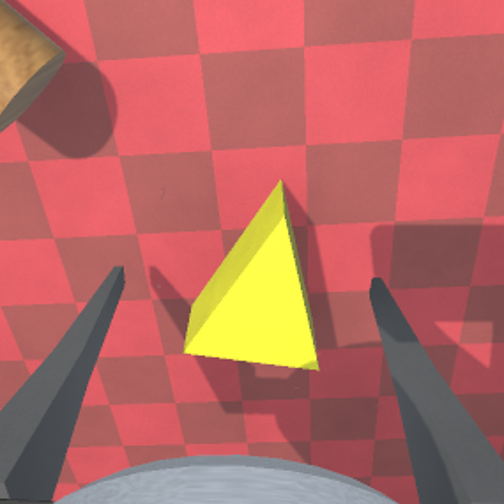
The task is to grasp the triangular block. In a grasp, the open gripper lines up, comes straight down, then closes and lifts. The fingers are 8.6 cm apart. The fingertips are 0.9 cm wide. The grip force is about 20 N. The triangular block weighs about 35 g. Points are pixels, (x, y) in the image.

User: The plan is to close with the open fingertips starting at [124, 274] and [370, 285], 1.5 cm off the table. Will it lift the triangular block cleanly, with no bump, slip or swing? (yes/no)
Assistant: yes
